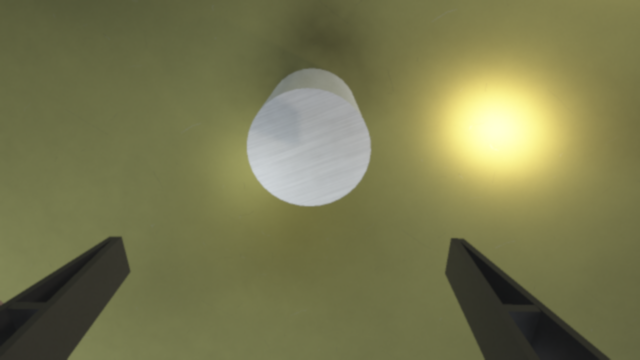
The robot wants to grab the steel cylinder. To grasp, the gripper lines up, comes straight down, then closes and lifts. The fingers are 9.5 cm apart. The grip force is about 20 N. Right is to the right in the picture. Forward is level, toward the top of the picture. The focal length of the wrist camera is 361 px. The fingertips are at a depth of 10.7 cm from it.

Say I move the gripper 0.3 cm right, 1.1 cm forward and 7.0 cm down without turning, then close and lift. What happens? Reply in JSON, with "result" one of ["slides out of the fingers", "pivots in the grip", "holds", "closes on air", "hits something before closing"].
{"result": "holds"}

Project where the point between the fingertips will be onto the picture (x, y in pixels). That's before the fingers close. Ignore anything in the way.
(305, 146)
